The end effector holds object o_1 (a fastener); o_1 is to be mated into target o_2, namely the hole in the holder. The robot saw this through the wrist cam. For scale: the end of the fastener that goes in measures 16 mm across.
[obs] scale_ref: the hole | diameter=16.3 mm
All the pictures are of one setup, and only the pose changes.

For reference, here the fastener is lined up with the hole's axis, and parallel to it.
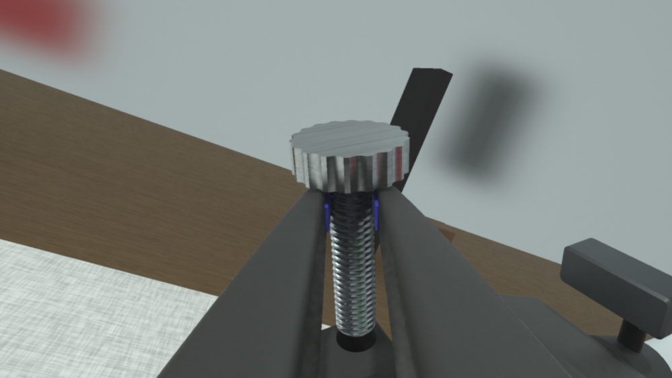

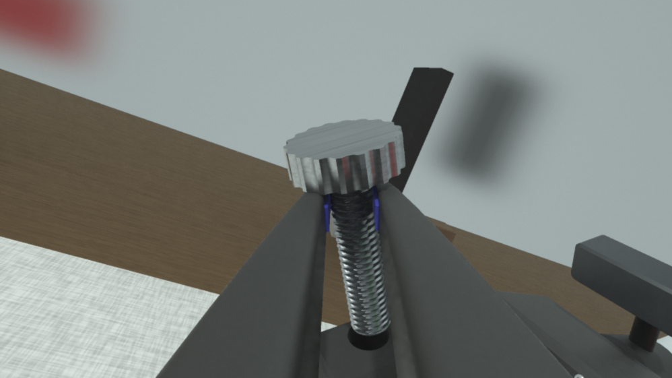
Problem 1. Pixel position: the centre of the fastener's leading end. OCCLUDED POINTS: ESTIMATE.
(370, 322)
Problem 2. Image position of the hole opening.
(368, 334)
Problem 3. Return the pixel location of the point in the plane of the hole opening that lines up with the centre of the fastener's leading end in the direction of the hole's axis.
(371, 329)

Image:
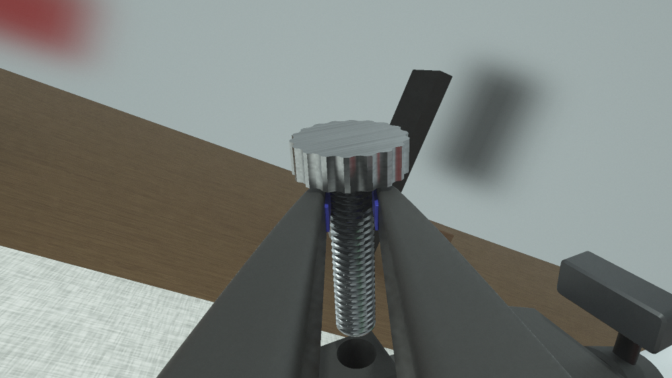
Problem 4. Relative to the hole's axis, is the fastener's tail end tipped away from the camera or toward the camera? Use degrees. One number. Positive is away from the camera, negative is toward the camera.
0
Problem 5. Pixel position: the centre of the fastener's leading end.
(355, 323)
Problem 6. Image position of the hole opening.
(356, 353)
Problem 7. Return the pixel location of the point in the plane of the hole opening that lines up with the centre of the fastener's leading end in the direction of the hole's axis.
(356, 353)
